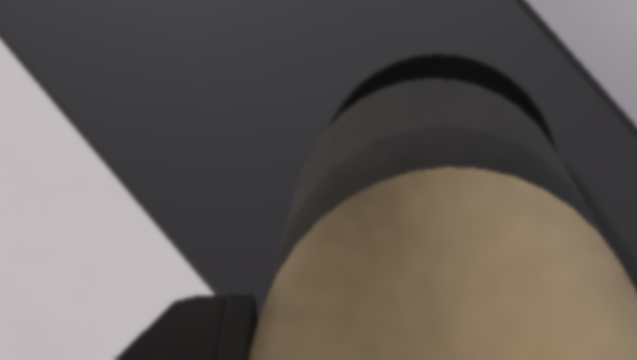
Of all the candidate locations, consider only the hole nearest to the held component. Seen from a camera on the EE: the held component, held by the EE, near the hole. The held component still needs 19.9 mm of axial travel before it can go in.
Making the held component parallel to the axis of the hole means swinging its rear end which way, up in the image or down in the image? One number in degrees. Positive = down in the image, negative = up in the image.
-4.4
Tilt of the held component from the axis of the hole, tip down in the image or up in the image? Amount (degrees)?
Up, 4.4°
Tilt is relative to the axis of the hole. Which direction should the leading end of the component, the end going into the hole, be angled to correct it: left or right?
right
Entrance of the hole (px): (438, 176)
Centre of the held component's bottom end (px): (432, 218)
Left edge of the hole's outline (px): (317, 176)
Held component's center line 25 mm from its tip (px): (446, 331)
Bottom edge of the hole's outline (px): (438, 300)
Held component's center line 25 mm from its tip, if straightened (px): (427, 297)
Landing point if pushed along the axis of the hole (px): (435, 177)
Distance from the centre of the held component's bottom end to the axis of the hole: 0 mm
